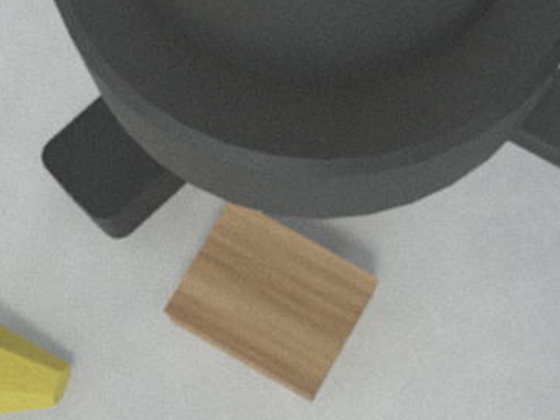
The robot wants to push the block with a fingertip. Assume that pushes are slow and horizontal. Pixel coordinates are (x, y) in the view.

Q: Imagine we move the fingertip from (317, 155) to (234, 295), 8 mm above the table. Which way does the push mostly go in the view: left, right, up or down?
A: down

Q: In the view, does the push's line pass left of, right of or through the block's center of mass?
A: Left of it

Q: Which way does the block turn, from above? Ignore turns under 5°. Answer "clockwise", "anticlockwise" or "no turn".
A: anticlockwise
